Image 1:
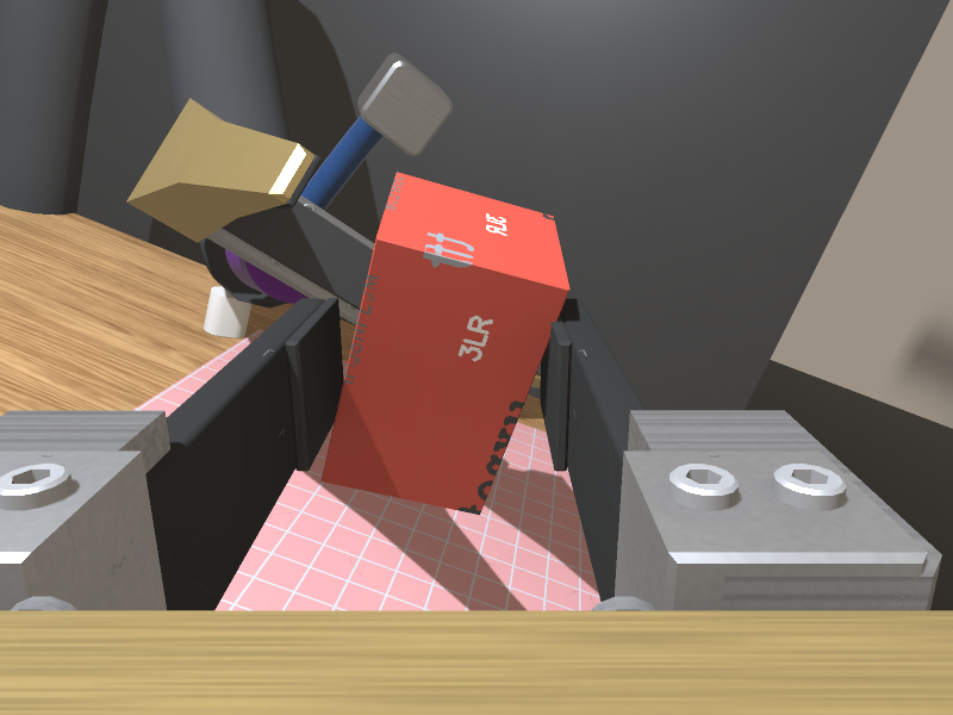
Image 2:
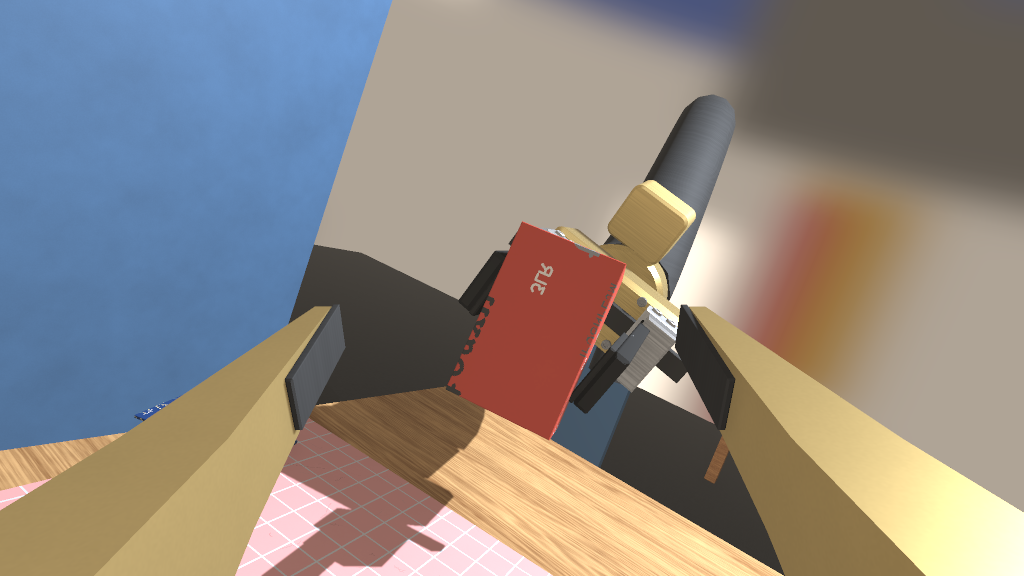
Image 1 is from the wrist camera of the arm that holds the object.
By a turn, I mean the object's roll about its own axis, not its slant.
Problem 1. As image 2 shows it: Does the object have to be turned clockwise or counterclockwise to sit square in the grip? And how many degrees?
clockwise, 16°
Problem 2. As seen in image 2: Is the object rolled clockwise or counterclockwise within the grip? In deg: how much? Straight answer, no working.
counterclockwise, 16°
